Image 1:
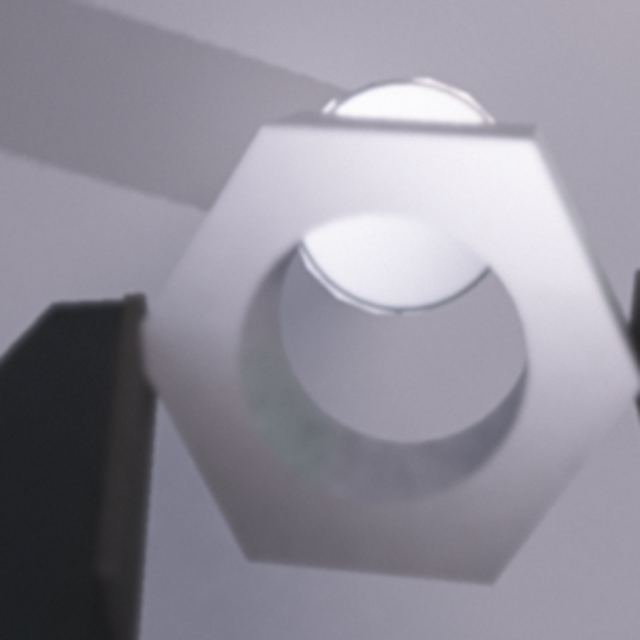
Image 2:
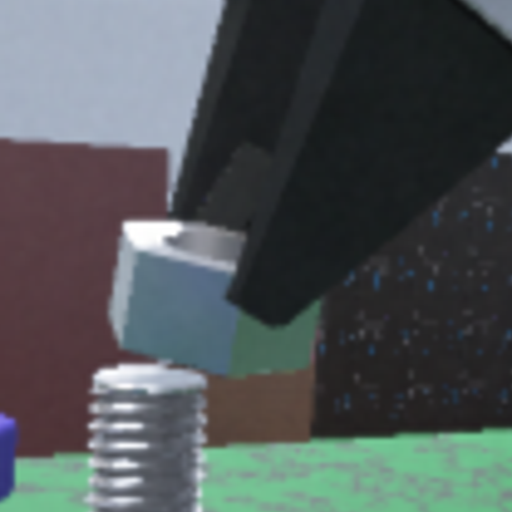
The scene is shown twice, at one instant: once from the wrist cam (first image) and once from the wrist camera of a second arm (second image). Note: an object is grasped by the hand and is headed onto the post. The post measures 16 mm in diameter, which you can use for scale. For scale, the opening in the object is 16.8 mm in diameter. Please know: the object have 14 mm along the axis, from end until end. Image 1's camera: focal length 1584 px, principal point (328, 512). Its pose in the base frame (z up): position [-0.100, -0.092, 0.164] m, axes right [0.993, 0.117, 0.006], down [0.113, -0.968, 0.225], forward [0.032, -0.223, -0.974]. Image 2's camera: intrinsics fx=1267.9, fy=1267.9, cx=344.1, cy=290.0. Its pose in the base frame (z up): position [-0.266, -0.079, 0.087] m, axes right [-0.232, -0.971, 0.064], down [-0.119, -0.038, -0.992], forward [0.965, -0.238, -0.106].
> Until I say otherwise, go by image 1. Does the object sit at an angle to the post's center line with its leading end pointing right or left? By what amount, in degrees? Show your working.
Leading end at (405, 318)
10 mm back along its center line: (388, 350)
If it were straight, that would be at (414, 336)
The difference has a component of 25.8 px left
At about 16.85 px/mm, that's 25.8 / 16.85 = 1.5 mm
Its tail end leans asin(1.5 / 10) = 9° that way, so its leading end points right
Final answer: Right, 9°

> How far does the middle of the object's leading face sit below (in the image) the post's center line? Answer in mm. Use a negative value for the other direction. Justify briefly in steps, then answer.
Leading end at (405, 318), post at (404, 198)
Gap along the axis ≈ 4.7 mm
Pushed straight on, it lands at (402, 311)
Its miss has a component of 112.9 px down in the image
Scale that way ≈ 14.93 px/mm
Offset = 112.9 / 14.93 = 7.6 mm
Final answer: 7.6

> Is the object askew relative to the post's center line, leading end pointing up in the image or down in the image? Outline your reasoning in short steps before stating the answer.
Leading end at (405, 318)
10 mm back along its center line: (388, 350)
If it were straight, that would be at (414, 336)
The difference has a component of 14.5 px down in the image
At about 16.83 px/mm, that's 14.5 / 16.83 = 0.9 mm
Its tail end leans asin(0.9 / 10) = 5° that way, so its leading end points up in the image
Final answer: Up
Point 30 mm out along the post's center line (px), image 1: (436, 218)
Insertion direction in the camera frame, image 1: [-0.01, -0.23, 0.97]
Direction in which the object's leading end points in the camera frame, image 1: [0.15, -0.31, 0.94]
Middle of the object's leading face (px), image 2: (206, 343)
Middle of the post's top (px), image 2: (150, 376)
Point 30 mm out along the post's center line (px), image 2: (161, 156)
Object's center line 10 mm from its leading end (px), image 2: (219, 273)
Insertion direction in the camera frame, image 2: [-0.06, 0.99, 0.11]
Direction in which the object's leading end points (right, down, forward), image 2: [-0.20, 0.96, 0.22]
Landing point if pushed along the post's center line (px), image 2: (204, 376)
